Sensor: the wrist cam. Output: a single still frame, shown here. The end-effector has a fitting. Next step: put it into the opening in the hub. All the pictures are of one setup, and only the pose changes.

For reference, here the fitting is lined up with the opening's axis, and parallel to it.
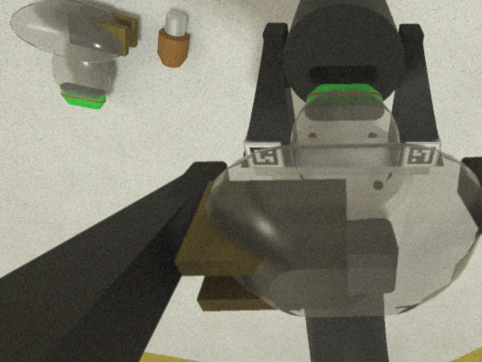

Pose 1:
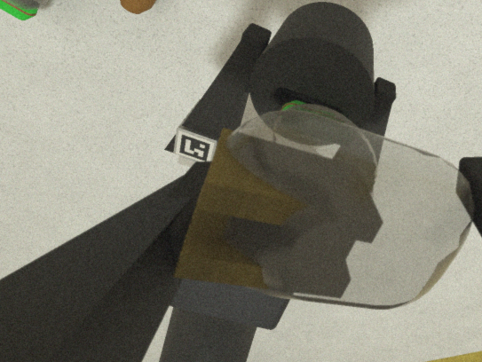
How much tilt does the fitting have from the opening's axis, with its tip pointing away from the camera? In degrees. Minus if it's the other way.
15

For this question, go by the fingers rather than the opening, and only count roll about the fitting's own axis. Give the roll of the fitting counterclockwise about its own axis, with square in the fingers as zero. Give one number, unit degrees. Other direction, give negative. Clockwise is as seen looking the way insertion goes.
-25

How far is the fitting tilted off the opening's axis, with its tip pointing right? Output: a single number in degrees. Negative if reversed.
-12

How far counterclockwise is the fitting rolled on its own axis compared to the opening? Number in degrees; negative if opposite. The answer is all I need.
-3

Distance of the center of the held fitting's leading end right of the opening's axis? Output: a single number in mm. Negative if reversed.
3

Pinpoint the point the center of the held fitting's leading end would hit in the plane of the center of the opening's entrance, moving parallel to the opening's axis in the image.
x=315, y=110

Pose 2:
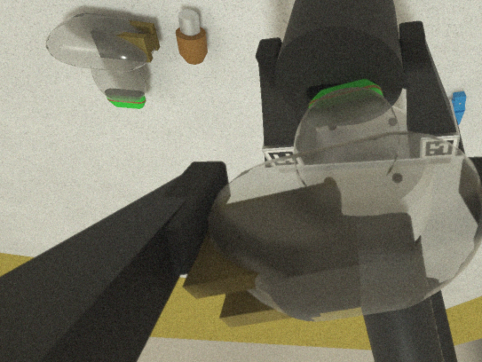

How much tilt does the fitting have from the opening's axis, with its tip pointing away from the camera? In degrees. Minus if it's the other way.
11

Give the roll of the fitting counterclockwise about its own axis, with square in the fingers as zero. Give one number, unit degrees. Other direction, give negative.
16

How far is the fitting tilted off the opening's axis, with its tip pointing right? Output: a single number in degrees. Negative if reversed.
-2

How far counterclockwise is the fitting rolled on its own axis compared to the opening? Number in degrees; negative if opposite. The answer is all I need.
7

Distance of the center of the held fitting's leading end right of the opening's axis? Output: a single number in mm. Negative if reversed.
1

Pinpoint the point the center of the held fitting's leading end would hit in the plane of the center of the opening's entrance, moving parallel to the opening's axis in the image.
x=344, y=87

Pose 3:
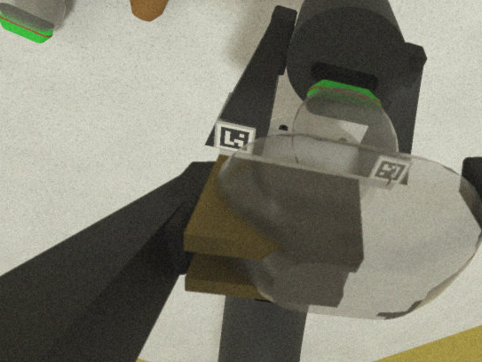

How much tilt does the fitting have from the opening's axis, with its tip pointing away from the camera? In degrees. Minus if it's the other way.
0

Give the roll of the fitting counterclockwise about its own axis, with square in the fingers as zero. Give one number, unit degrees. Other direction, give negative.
-16

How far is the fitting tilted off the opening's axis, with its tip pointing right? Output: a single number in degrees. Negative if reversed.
0

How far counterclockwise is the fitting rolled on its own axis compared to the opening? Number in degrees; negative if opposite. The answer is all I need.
0

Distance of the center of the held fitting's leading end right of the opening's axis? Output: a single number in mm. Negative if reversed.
0

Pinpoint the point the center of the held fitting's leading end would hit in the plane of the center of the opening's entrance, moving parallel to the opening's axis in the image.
x=344, y=78

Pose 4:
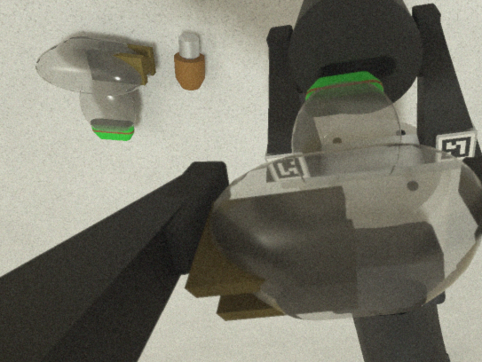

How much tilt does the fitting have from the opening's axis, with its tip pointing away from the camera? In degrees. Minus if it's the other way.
-7

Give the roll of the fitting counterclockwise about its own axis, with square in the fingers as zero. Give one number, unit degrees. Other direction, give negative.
9

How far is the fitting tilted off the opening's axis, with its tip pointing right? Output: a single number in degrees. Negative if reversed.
-1

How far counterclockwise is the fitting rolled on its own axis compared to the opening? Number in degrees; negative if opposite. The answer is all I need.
0

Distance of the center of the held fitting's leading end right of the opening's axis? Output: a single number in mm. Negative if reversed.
-5

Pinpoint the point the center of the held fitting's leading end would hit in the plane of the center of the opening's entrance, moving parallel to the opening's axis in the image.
x=343, y=77

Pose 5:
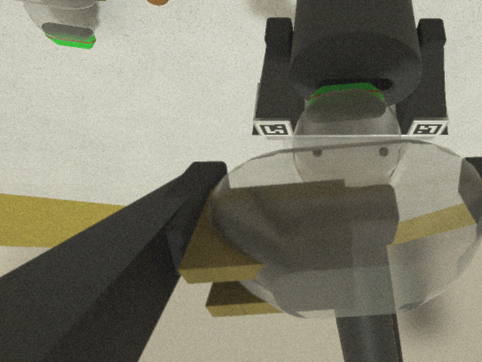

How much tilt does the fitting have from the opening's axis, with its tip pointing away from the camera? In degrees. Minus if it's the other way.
24

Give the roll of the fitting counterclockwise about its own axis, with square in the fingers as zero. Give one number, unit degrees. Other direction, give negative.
5

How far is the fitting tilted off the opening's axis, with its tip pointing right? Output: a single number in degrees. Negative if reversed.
-1

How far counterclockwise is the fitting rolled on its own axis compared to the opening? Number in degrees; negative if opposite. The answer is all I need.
5

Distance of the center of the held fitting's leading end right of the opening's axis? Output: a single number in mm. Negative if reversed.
-3

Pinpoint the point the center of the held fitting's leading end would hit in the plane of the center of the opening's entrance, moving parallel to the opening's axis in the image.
x=345, y=86

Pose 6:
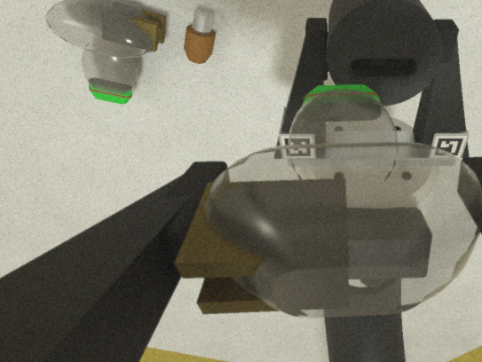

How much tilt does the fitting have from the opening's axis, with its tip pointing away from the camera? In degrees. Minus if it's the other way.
0

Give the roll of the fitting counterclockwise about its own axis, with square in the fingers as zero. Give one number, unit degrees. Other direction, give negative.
0

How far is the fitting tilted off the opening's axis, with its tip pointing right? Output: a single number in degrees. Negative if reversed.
-1

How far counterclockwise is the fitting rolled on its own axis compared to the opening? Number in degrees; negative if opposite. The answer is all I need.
0

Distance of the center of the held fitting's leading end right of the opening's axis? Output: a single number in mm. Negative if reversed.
-16

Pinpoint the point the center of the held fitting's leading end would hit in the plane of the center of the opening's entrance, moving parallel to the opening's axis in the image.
x=340, y=69

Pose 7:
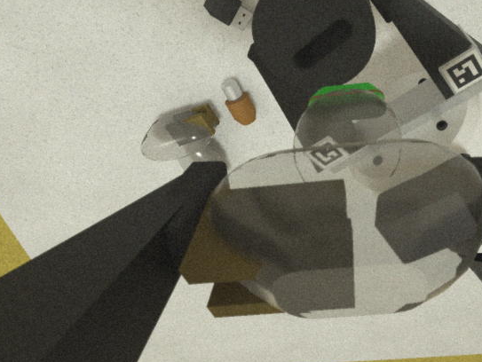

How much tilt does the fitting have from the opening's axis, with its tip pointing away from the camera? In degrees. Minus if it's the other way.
0

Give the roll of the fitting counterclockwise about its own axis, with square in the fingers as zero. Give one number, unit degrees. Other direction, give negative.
6

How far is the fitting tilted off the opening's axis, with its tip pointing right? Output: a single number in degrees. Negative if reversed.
0

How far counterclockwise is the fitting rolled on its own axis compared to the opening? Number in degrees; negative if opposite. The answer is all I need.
-32

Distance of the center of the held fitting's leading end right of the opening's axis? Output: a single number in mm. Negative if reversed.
9

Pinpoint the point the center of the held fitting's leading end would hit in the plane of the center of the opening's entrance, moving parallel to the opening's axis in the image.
x=345, y=70
